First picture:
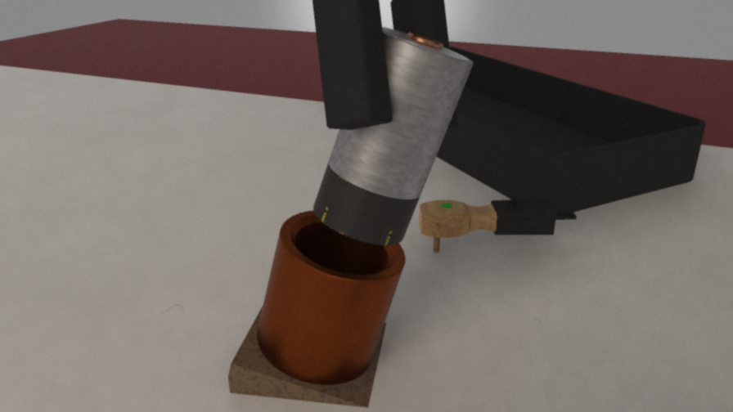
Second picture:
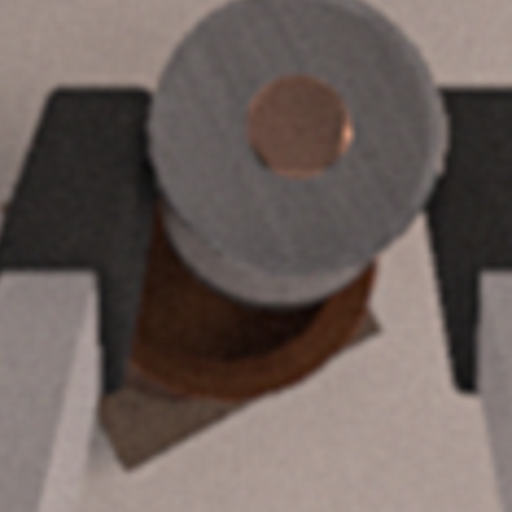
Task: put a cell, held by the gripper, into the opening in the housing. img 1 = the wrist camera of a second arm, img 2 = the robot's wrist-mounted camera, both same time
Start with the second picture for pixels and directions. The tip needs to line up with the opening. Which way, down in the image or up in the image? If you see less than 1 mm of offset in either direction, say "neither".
Down
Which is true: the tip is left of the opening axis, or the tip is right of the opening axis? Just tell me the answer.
Right
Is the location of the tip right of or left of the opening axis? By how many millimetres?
3 mm right
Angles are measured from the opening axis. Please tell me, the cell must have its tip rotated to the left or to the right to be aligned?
To the left.
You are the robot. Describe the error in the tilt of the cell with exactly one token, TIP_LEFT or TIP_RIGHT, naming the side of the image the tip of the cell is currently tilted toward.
TIP_RIGHT
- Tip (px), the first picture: (358, 221)
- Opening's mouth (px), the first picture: (343, 242)
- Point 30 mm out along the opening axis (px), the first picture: (370, 148)
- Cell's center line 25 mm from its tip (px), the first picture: (389, 137)
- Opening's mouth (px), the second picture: (231, 244)
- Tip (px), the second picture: (273, 196)
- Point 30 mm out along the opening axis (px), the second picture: (274, 217)
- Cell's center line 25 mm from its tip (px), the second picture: (284, 166)
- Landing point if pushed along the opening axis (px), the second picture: (258, 206)
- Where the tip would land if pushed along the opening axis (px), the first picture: (349, 253)
